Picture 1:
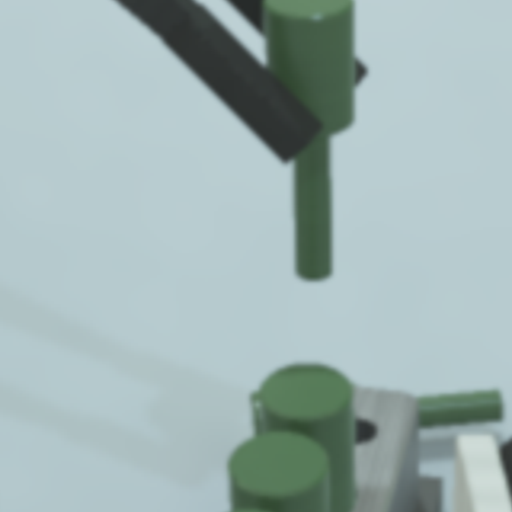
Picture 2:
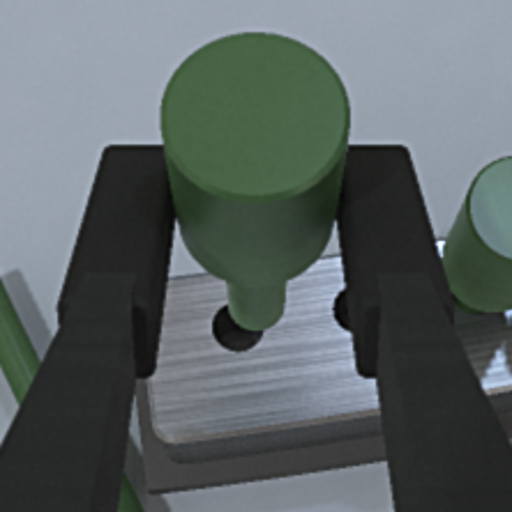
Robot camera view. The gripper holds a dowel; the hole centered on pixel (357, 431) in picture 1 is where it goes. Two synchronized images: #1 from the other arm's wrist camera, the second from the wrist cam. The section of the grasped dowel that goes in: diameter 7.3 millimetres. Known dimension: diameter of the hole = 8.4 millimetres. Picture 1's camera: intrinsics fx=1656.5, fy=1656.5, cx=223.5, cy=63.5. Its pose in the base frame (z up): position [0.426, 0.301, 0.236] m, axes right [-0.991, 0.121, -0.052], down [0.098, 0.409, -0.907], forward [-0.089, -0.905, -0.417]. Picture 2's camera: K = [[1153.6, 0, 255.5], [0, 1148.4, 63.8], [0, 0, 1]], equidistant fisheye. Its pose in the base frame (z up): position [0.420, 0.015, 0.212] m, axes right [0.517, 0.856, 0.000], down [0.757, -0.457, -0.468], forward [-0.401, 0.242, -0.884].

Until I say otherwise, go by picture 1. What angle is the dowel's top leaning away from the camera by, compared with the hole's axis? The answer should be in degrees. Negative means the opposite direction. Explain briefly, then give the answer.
Bottom at [314, 271]
50 mm back along its center line: [309, 28]
If it were straight, that would be at [305, 28]
The difference has a component of 0.2 px closer to the camera
At about 2.27 px/mm, that's 0.2 / 2.27 = 0.1 mm
Its top leans asin(0.1 / 50) = 0° that way
Answer: 0
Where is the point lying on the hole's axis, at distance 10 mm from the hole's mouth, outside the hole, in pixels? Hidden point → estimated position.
[356, 389]
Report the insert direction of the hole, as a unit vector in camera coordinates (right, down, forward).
[0.05, 0.91, 0.42]
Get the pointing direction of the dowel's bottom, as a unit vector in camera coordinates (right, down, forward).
[0.04, 0.91, 0.42]
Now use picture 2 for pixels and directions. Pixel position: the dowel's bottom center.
[256, 303]
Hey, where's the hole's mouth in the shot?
[238, 326]
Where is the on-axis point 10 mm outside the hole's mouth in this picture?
[237, 310]
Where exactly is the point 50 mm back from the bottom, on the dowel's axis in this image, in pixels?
[255, 140]
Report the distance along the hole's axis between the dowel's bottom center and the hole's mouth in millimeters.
37.3 mm
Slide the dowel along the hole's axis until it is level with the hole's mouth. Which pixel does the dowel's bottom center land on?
[256, 367]
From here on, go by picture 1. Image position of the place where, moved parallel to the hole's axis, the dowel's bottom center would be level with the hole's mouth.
[319, 432]
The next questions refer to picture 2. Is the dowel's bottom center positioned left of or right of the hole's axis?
right
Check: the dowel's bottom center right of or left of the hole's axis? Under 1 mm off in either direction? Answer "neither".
right
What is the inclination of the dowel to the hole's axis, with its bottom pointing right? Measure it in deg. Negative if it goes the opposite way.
0
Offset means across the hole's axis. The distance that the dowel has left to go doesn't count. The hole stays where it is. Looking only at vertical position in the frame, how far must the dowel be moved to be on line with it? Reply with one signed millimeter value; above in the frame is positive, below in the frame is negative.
+6.8 mm
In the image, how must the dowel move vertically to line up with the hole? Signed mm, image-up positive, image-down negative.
+6.8 mm
